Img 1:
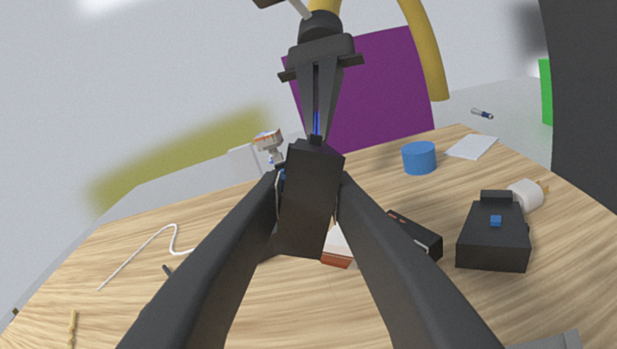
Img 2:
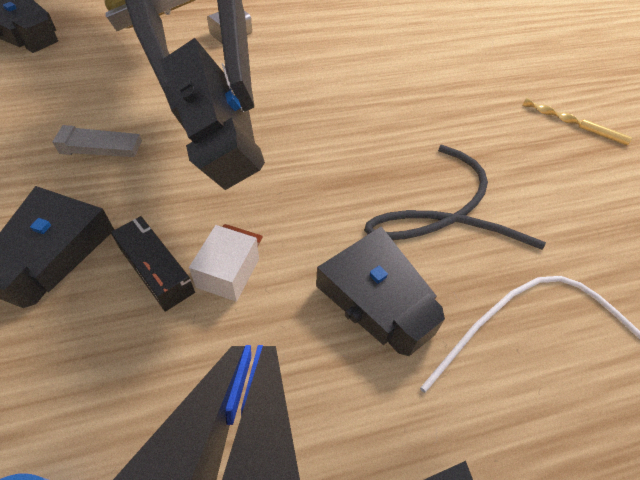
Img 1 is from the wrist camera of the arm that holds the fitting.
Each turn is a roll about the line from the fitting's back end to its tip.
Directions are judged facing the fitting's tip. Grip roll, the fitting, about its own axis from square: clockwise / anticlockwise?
anticlockwise
